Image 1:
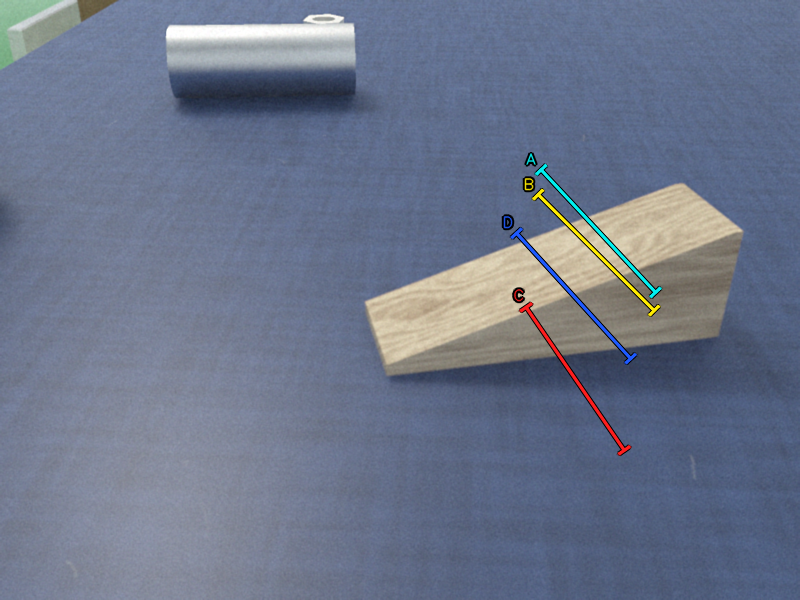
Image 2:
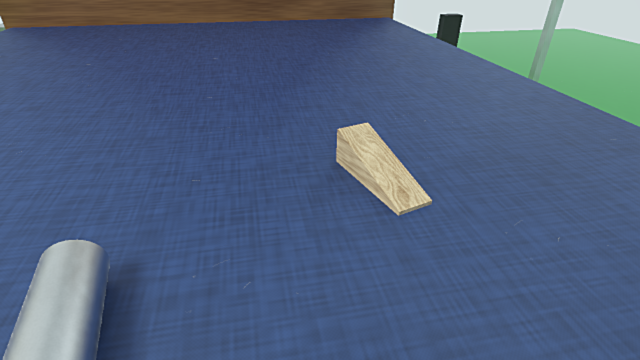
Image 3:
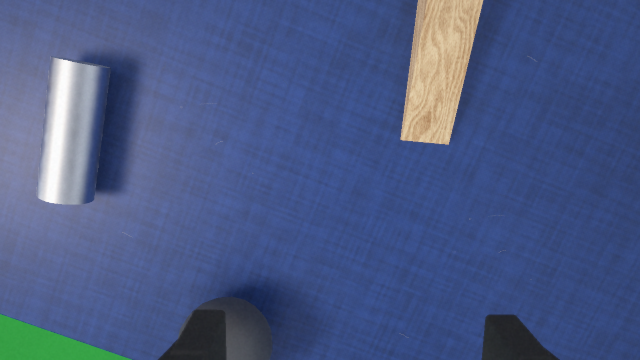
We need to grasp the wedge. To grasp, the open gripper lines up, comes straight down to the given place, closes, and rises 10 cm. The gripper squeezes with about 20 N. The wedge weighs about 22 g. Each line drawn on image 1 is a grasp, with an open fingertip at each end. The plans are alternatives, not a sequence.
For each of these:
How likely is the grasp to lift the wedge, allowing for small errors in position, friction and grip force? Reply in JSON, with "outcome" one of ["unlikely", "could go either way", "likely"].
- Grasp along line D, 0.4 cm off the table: {"outcome": "likely"}
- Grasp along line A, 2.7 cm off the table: {"outcome": "unlikely"}
